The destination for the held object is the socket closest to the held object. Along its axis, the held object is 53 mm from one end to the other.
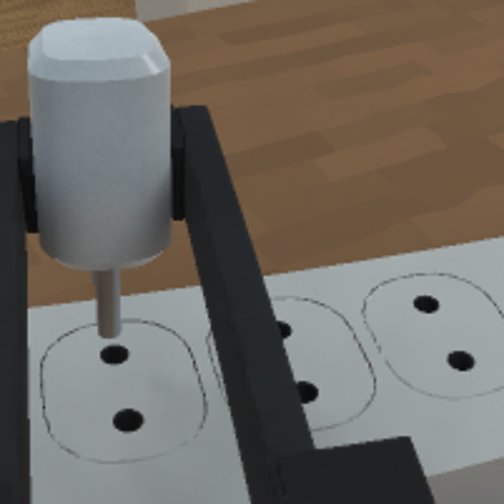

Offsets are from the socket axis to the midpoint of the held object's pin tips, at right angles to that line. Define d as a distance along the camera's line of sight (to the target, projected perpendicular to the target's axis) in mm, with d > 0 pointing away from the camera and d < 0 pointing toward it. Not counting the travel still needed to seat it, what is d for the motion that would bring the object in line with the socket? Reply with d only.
-3.9
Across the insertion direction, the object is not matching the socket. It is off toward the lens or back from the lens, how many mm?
Back from the lens, 3.9 mm.
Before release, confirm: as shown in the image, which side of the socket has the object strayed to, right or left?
Left
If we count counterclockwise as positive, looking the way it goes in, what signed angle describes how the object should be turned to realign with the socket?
4°
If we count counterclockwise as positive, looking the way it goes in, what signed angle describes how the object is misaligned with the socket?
-4°
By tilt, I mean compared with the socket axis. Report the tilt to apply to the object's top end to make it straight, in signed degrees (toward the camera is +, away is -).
+11°
